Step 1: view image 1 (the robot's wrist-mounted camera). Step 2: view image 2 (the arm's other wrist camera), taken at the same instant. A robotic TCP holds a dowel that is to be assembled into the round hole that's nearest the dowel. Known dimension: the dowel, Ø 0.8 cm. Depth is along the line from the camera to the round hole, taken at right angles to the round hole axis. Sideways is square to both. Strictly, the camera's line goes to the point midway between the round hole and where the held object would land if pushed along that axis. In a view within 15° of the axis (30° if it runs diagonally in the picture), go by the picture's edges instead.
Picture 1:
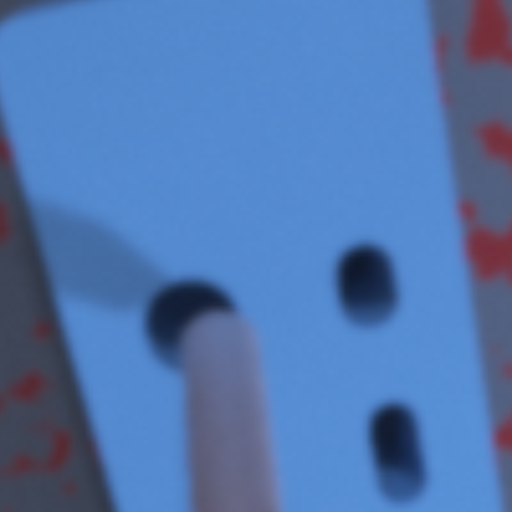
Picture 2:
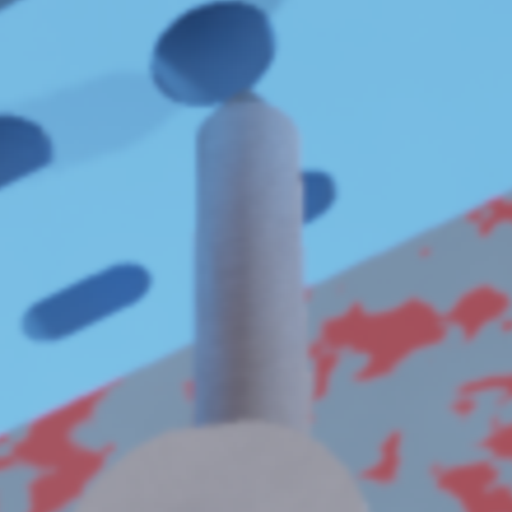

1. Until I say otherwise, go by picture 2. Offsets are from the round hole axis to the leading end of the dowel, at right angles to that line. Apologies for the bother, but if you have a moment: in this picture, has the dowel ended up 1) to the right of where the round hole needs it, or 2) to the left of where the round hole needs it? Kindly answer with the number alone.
1
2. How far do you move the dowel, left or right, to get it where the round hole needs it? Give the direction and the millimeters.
0.9 mm left
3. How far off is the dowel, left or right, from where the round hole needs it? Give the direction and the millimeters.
0.9 mm right
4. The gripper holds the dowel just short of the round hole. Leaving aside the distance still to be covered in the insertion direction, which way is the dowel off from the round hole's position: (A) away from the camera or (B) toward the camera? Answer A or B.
A
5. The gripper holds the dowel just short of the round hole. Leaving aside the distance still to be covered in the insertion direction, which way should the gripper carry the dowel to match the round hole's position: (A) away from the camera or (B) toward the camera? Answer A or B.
B
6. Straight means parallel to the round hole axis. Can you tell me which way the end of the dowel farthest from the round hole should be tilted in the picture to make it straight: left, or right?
Right
